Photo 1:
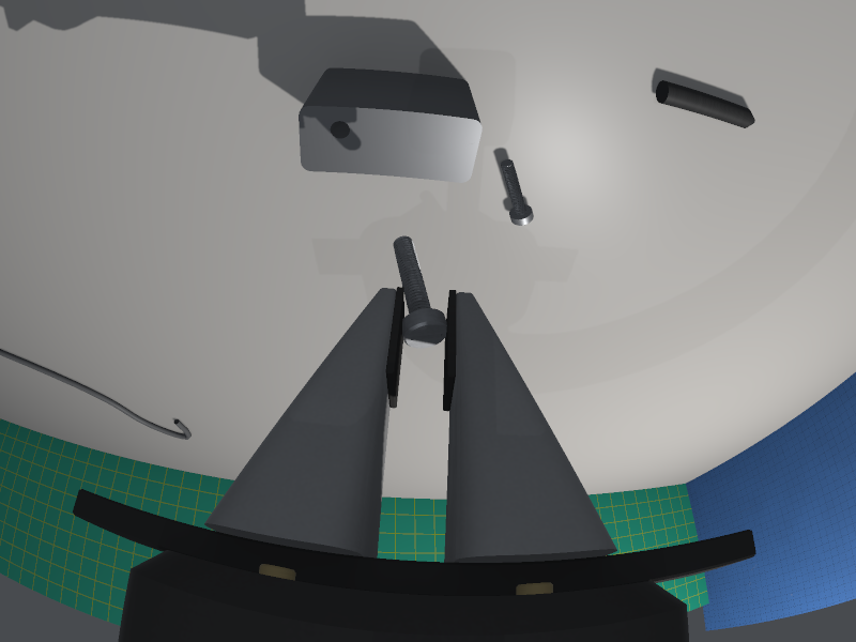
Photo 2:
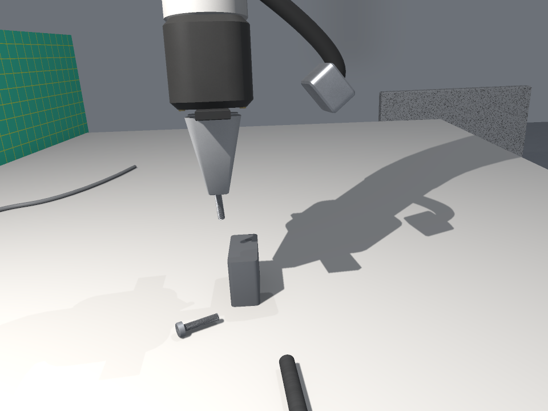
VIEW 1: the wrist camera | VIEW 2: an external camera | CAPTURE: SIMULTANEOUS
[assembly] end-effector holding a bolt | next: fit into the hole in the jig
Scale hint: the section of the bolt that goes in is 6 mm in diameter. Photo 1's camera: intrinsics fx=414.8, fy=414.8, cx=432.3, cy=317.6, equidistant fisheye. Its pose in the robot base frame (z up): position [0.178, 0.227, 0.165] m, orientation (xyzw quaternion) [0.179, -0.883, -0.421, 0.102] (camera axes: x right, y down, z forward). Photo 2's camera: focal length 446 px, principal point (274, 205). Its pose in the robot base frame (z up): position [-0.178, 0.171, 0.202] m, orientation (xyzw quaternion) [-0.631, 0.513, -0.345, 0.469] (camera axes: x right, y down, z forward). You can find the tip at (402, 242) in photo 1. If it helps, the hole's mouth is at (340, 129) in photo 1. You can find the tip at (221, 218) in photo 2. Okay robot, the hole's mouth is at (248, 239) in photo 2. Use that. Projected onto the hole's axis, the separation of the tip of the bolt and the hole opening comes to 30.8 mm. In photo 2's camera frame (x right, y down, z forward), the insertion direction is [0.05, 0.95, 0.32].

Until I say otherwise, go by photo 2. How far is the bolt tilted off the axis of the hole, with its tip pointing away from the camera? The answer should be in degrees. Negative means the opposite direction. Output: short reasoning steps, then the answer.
If it were straight, the bolt would be seen about 70° from end-on
It's seen about 59° from end-on
Its rear end leans 70 - 59 = 11° towards the camera, so its tip points away from the camera
So: 11
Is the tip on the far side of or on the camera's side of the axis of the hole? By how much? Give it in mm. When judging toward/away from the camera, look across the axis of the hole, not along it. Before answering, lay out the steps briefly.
Photo 2: tip at (221, 218), hole at (248, 239)
Photo 1: tip at (402, 242), hole at (340, 129)
Let g be the gap along the axis, d the offset away from photo 2's camera, and s the offset to the right in photo 2
s ≈ -21.8 mm
In photo 2 it looks 19.8 mm out along the axis: 0.92 g + 0.39 d + 0.01 s = 19.8
In photo 1 it looks 27.8 mm across the axis (right is positive): -0.93 d - 0.36 s = 27.8
Solving: g = 30.9 mm, d = -21.5 mm
So: camera's side, 21.5 mm
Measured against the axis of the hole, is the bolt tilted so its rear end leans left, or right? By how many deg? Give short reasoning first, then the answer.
Tip at (221, 218)
20 mm back along its center line: (218, 197)
If it were straight, that would be at (219, 195)
The difference has a component of 1.2 px left
At about 1.22 px/mm, that's 1.2 / 1.22 = 1.0 mm
Its rear end leans asin(1.0 / 20) = 3° that way, so its tip points right
So: left, 3°
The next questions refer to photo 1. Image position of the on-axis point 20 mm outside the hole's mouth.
(329, 159)
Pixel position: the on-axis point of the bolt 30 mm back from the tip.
(423, 325)
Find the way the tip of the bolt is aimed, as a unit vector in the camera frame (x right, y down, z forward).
[-0.22, -0.80, 0.56]
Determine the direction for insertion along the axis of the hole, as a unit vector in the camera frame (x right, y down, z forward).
[-0.03, -0.78, 0.63]
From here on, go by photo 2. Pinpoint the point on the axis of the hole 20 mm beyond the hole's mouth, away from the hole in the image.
(246, 219)
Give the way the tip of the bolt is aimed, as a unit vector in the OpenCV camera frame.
[0.07, 0.86, 0.50]
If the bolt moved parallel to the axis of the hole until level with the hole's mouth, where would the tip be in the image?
(224, 251)
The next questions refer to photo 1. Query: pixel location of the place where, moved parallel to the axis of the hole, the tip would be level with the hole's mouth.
(405, 185)
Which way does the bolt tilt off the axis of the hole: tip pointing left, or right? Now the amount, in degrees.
left, 11°
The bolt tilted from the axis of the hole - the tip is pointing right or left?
left
